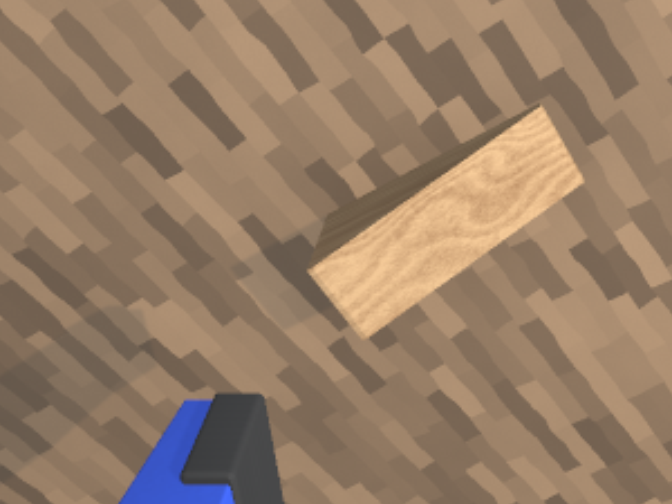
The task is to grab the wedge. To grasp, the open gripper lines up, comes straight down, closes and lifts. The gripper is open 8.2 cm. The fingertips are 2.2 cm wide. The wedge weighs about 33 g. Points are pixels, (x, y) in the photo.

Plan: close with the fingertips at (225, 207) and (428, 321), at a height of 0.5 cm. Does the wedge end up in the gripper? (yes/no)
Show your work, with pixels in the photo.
Way in: clear.
The fingers overlap it by 3.2 cm from their tips.
They only catch its edge, so the first finger pushes it aside.
Answer: no
